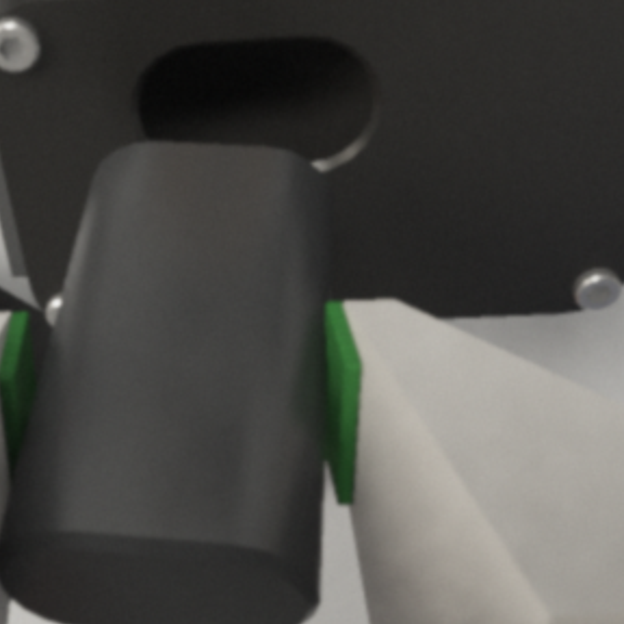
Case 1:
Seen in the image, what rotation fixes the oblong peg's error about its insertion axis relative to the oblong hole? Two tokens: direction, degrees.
anticlockwise 3
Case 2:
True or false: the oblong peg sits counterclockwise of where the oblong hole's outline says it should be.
False.
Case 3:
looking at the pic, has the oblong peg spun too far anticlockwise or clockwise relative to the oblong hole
clockwise
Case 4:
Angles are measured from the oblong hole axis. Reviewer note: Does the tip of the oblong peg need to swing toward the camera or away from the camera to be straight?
The tip needs to swing 7° away from the camera.
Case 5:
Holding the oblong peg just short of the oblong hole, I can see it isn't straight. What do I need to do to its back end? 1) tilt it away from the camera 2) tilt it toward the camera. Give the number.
2
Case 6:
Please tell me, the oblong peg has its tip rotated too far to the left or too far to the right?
Too far to the right.
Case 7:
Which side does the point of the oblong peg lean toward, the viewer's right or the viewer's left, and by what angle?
The viewer's right, 5°
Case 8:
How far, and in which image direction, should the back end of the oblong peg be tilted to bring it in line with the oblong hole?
5° to the right
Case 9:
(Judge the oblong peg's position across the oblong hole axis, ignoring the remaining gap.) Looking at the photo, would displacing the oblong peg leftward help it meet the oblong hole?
No
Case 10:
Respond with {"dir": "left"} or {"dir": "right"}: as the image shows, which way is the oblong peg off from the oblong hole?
{"dir": "left"}
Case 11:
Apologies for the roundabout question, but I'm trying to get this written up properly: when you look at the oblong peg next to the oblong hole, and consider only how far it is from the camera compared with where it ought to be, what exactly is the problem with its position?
It's too far from the camera
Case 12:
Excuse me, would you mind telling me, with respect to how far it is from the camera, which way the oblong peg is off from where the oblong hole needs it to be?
Too far from the camera
